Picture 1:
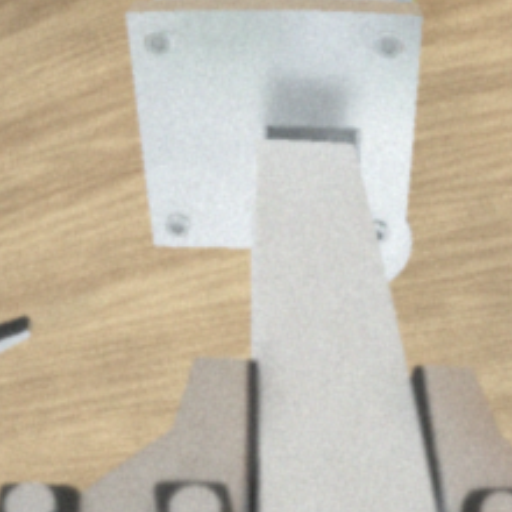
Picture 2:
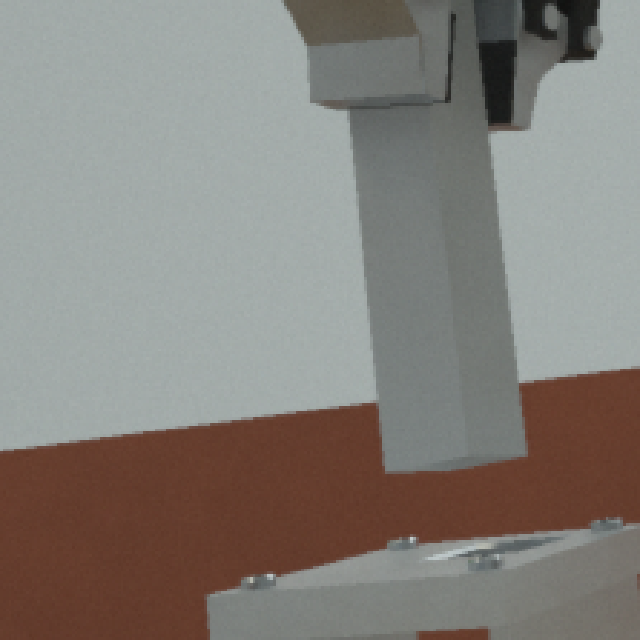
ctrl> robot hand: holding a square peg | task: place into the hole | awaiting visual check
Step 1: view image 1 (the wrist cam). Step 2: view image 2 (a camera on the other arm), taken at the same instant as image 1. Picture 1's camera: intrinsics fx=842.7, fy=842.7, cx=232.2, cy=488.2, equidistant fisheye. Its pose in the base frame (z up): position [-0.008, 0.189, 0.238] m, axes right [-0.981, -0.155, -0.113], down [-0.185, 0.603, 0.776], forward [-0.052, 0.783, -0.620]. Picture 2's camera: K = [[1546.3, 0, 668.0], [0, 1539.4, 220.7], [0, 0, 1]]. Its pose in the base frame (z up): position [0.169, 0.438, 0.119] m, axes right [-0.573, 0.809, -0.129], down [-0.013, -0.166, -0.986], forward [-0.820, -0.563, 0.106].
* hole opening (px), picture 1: [310, 168]
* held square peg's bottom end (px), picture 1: [301, 184]
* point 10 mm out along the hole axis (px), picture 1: [308, 195]
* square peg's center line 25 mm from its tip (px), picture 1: [309, 260]
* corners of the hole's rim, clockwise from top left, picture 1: [263, 127], [357, 131], [353, 208], [266, 205]
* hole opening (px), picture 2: [496, 548]
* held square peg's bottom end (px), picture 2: [457, 464]
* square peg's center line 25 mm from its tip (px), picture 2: [440, 313]
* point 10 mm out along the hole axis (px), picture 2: [488, 485]
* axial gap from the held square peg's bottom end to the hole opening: 14.1 mm
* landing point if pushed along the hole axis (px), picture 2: [467, 551]
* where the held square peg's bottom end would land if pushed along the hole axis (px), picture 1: [304, 146]
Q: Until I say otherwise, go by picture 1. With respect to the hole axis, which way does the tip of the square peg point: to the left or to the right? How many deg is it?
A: left, 6°
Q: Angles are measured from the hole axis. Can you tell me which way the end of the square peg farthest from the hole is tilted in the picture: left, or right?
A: Right
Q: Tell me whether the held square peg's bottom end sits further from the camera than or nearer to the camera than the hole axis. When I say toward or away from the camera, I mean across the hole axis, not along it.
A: nearer
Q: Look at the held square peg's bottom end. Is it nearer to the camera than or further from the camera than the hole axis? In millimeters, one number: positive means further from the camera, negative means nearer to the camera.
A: -4.7
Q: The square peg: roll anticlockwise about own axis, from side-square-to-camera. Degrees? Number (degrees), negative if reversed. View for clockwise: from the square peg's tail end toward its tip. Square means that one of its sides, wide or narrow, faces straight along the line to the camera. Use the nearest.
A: -10
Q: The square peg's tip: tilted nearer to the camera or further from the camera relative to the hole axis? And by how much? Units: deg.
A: further, 4°
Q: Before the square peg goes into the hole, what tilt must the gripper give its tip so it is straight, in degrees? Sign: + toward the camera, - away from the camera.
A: +4°
